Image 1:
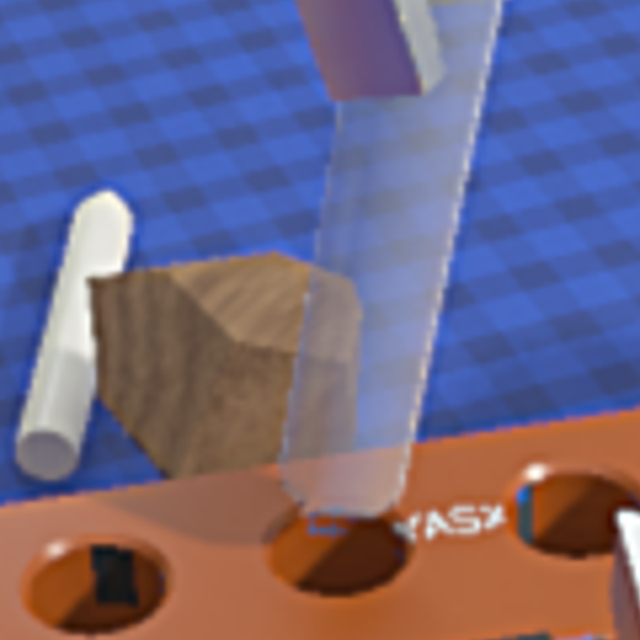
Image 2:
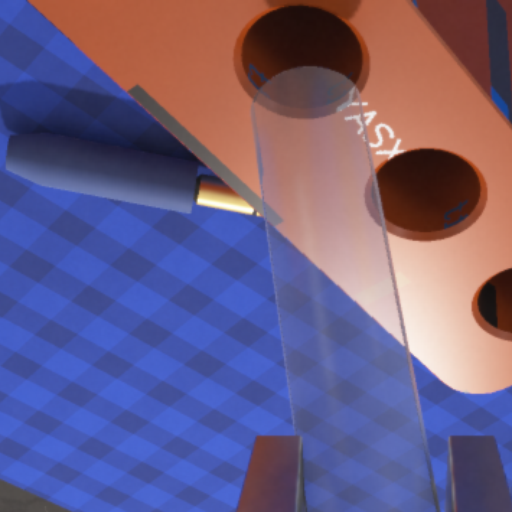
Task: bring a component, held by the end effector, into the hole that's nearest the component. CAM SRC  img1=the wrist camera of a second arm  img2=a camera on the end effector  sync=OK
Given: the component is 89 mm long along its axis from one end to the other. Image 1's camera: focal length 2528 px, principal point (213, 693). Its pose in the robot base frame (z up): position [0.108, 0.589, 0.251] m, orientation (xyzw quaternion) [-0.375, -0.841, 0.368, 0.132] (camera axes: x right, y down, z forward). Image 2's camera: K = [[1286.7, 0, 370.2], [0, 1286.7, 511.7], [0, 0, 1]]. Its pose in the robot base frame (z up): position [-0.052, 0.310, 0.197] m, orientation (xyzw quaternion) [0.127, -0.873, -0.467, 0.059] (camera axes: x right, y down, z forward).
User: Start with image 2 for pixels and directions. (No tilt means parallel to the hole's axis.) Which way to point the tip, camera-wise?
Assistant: Away from the camera.
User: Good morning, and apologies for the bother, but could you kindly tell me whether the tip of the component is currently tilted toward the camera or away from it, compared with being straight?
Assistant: Toward
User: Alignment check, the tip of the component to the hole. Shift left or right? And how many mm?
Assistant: 0.9 mm left
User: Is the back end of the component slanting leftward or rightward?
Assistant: It slants rightward.
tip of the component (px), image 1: (339, 486)
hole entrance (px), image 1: (337, 545)
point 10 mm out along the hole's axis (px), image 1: (336, 484)
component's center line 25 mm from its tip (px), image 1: (371, 312)
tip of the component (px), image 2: (305, 105)
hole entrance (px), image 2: (301, 63)
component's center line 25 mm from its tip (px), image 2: (328, 246)
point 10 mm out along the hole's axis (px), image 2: (298, 109)
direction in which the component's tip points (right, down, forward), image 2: [-0.14, -0.88, 0.45]
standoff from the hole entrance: 9.1 mm
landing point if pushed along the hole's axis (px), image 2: (308, 63)
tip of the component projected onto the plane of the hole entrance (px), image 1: (340, 541)
